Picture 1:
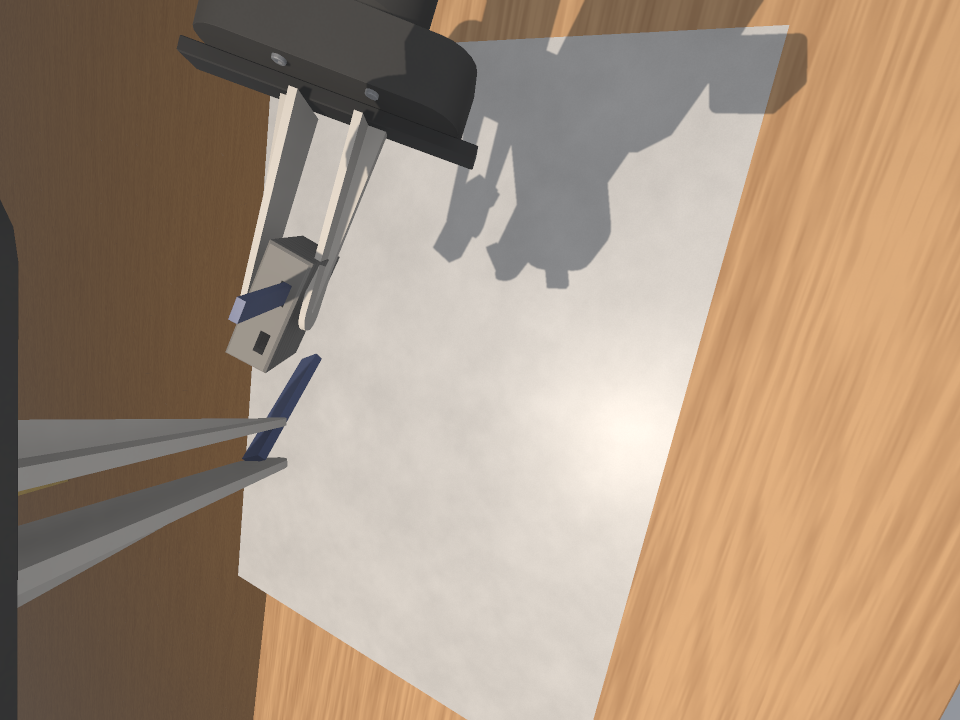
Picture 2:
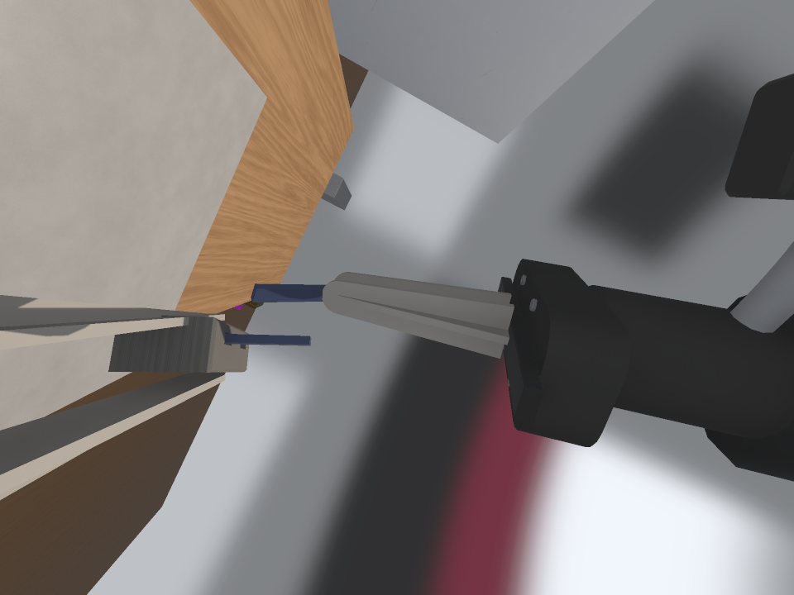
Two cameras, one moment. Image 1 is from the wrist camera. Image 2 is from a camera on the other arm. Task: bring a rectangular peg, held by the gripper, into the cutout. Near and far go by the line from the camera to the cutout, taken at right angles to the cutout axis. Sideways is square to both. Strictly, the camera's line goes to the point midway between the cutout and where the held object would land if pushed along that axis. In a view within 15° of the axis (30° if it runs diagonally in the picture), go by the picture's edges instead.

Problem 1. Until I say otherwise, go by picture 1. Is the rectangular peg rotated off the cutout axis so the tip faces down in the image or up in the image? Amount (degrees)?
Up, 20°
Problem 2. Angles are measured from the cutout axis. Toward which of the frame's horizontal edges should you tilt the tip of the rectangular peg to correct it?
Toward the bottom edge
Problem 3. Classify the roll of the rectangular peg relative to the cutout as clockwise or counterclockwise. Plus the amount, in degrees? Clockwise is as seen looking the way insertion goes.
Clockwise, 32°
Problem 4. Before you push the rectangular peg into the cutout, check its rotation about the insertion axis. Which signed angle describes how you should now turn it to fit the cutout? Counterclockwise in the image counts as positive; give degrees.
+32°
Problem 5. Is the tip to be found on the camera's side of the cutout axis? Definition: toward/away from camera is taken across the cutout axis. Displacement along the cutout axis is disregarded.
Yes
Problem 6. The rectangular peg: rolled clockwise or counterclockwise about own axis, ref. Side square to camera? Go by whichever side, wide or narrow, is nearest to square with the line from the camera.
Clockwise
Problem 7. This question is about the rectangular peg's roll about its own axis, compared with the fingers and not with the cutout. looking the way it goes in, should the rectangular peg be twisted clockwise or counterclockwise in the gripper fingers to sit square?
clockwise
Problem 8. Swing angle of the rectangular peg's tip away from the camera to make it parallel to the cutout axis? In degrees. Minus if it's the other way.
21
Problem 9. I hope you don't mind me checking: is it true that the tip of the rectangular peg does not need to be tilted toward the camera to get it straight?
Yes
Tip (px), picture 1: (311, 358)
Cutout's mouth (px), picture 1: (261, 342)
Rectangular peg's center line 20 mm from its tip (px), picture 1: (289, 398)
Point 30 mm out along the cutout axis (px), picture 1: (214, 368)
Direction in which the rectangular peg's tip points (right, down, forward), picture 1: [0.15, -0.72, 0.67]
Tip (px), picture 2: (253, 293)
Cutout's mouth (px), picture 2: (243, 343)
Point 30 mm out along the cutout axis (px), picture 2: (313, 345)
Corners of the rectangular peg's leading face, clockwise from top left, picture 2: (255, 283), (256, 288), (252, 302), (250, 297)
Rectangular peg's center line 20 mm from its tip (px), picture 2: (297, 293)
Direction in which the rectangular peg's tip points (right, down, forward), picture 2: [-0.78, 0.01, -0.62]
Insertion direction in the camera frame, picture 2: [-0.98, -0.05, -0.18]
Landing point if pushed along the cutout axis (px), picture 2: (244, 292)
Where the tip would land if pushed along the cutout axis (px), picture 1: (315, 355)
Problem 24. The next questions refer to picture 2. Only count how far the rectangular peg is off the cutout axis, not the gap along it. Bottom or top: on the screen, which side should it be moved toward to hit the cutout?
bottom
